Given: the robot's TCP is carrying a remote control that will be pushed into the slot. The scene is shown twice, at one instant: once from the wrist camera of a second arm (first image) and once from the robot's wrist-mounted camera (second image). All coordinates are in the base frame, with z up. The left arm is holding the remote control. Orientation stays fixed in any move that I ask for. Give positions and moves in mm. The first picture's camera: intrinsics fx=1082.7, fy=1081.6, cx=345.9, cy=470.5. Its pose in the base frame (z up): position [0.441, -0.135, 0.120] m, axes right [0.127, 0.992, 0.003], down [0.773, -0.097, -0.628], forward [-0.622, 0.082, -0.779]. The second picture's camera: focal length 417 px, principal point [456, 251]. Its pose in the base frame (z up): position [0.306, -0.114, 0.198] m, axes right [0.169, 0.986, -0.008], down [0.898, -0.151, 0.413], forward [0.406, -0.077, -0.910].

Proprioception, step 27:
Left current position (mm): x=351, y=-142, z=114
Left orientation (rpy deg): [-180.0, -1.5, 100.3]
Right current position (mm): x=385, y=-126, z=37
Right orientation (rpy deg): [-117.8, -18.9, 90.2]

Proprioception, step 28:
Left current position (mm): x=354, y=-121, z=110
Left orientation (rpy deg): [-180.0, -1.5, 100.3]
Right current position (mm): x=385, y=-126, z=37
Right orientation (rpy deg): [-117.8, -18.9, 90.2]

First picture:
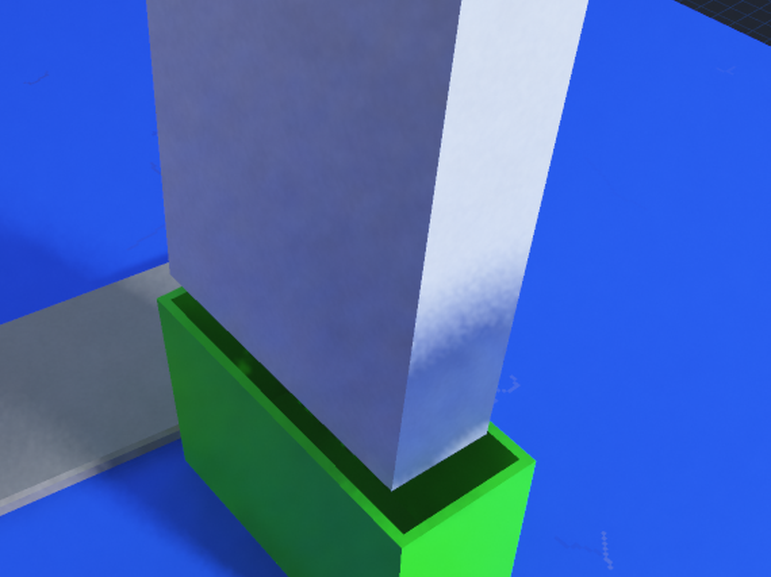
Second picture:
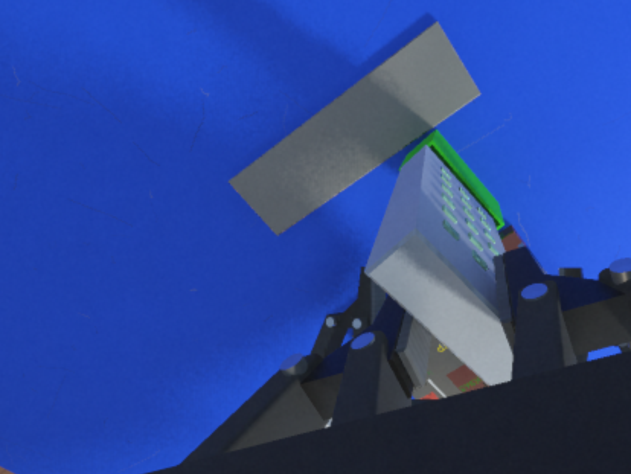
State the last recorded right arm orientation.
[-117.8, -18.9, 90.2]

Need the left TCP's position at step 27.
x=351, y=-142, z=114
